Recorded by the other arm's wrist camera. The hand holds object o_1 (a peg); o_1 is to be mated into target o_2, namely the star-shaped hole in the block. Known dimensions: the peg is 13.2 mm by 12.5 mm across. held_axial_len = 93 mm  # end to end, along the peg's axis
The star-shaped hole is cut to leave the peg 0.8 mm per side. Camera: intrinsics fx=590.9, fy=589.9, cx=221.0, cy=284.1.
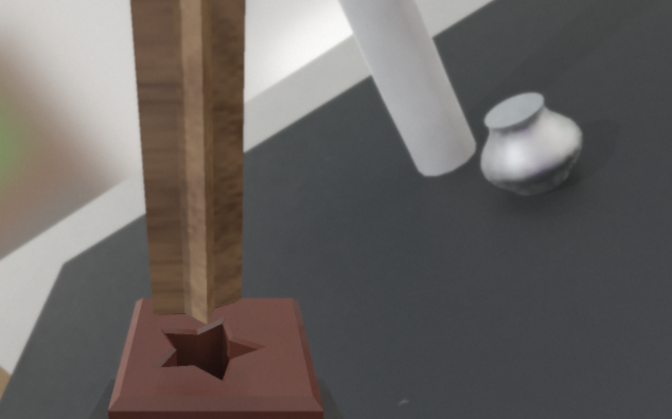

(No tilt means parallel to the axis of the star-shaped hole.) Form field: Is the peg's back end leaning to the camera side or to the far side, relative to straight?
The back end leans 2.5° to the camera side.

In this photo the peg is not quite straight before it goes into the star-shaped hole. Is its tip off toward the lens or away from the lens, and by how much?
Away from the lens, 2.5°
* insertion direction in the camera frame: [0.00, 0.89, 0.46]
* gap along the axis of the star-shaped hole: 9.7 mm
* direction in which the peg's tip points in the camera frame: [0.00, 0.86, 0.50]
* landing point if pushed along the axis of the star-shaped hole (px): (195, 357)
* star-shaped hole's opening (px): (205, 346)

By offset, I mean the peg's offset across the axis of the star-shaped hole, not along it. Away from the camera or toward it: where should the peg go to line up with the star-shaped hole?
Away from it

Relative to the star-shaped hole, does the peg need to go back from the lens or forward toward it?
Back from the lens, 2.8 mm.

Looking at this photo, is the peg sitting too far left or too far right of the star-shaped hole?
It's sitting too far left.

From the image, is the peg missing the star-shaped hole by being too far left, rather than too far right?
Yes
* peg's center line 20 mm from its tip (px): (190, 172)
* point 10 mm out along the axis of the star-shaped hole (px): (204, 291)
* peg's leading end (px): (194, 302)
